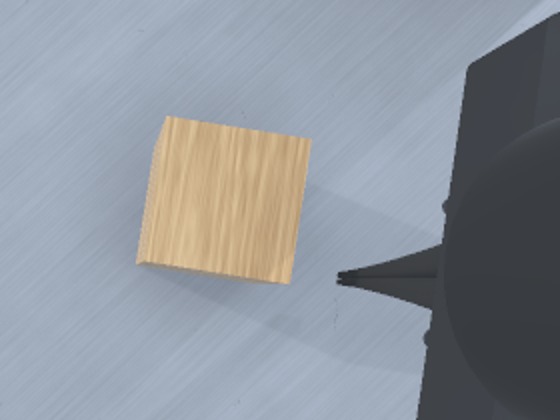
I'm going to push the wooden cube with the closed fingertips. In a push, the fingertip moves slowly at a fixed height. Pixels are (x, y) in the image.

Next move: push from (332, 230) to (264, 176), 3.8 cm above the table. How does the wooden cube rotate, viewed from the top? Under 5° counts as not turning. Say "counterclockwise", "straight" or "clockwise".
counterclockwise
